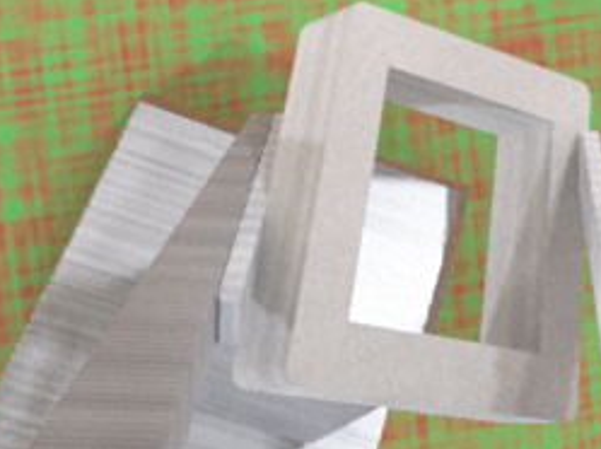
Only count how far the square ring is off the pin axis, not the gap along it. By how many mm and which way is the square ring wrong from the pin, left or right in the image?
1.5 mm right

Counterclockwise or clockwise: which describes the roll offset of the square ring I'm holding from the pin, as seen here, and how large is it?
Counterclockwise, 11°.

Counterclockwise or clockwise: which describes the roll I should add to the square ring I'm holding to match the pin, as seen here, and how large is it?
Clockwise, 11°.

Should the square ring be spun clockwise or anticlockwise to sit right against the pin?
clockwise

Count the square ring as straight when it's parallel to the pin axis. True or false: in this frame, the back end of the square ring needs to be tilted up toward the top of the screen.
True

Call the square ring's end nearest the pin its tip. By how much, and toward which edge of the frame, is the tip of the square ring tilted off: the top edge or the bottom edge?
5° toward the top edge

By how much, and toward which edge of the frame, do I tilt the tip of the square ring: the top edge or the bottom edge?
5° toward the bottom edge

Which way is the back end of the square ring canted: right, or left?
It's canted right.

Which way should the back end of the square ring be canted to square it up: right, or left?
It should be canted left.
